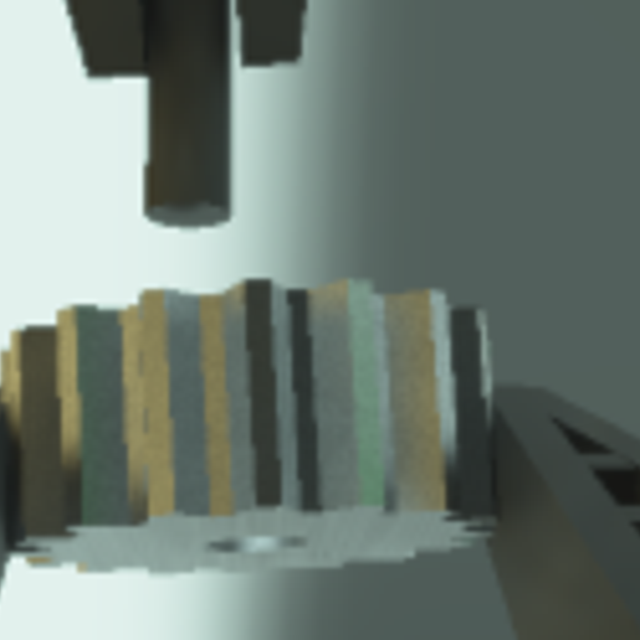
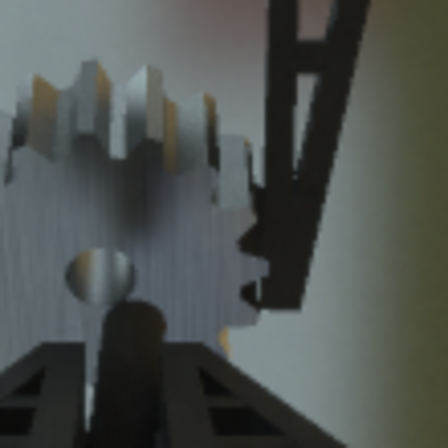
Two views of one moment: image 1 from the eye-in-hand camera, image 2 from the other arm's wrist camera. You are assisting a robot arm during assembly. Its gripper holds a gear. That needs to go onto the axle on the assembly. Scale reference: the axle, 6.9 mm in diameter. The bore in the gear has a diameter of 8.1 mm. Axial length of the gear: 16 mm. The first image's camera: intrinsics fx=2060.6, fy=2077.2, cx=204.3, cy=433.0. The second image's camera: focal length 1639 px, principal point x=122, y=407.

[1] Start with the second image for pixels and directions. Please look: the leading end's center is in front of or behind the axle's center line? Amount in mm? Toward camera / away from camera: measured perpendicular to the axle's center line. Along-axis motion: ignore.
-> behind, 1 mm

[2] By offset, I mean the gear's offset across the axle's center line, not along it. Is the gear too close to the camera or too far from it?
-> Too far

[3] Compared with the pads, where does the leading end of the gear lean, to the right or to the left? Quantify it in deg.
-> right, 3 degrees

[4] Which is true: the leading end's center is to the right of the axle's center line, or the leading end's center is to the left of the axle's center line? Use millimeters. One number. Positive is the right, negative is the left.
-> -4

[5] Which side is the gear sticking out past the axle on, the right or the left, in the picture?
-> left

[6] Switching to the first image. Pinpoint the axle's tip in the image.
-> x=187, y=216

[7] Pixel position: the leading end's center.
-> x=243, y=342

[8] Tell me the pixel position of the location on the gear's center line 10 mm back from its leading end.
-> x=250, y=469

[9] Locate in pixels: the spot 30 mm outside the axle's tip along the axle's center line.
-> x=184, y=601

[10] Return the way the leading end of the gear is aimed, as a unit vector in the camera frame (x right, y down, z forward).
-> [-0.05, -0.98, 0.18]

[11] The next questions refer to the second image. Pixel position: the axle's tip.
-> x=134, y=324

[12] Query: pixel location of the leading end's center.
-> x=101, y=277

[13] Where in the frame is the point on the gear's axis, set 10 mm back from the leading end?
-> x=103, y=228

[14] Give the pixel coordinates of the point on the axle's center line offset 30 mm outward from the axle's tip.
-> x=150, y=175

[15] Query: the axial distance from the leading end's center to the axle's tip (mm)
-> 10 mm

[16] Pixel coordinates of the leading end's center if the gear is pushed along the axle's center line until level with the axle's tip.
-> x=94, y=330

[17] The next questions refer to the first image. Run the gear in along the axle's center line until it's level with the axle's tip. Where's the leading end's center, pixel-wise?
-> x=244, y=219

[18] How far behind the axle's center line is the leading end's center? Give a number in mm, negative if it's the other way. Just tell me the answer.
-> +1

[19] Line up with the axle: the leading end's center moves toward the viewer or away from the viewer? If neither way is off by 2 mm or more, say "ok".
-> ok
